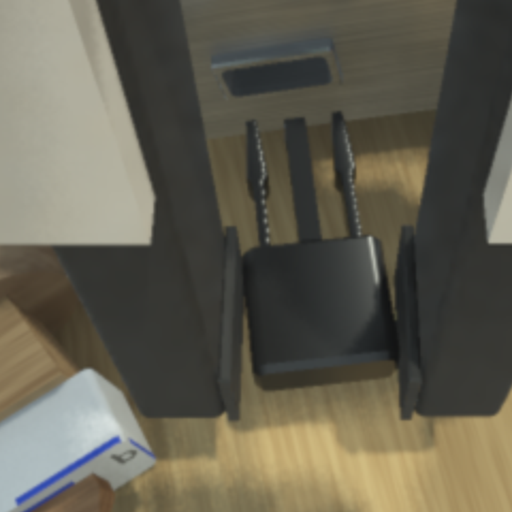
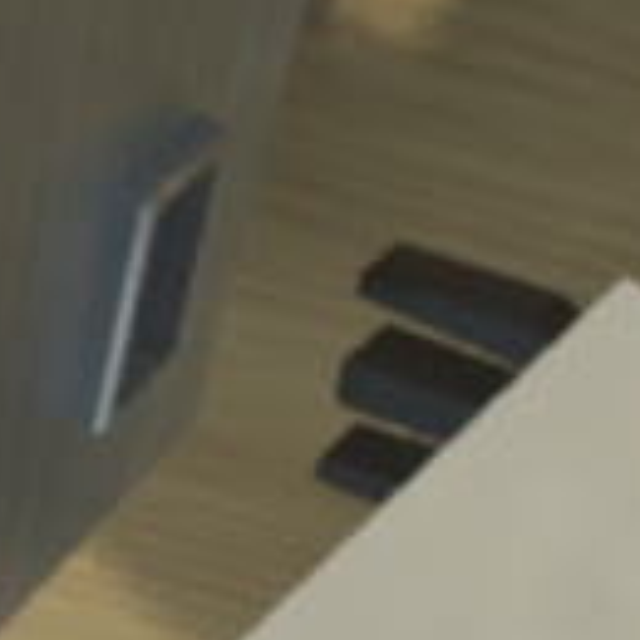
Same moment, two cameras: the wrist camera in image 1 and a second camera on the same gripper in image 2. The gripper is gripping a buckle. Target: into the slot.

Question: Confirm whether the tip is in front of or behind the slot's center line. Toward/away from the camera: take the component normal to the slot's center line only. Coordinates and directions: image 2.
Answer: in front
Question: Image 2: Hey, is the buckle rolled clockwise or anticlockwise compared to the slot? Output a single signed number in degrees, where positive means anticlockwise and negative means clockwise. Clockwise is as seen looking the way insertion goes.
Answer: -12
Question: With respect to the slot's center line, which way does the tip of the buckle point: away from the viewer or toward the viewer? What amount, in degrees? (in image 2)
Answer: away, 5°
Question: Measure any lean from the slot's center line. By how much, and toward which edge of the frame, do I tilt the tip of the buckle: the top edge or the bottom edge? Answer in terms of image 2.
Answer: 5° toward the top edge
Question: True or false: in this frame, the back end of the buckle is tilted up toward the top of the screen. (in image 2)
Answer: True
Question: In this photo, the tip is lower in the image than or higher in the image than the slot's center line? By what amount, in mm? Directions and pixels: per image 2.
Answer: higher, 0.9 mm
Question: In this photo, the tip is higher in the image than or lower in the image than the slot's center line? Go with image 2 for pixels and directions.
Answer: higher
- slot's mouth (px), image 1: (277, 77)
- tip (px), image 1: (294, 127)
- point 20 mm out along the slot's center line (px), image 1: (275, 178)
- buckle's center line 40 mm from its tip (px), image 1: (324, 355)
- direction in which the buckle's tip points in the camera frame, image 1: [-0.12, -0.92, 0.38]
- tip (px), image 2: (356, 360)
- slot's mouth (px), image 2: (167, 286)
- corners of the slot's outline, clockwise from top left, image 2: (159, 208), (222, 152), (173, 354), (113, 415)
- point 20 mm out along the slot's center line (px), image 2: (470, 429)
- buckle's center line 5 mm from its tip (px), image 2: (435, 390)
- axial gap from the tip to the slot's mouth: 12.7 mm
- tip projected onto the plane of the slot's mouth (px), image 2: (154, 264)
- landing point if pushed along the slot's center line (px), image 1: (295, 64)
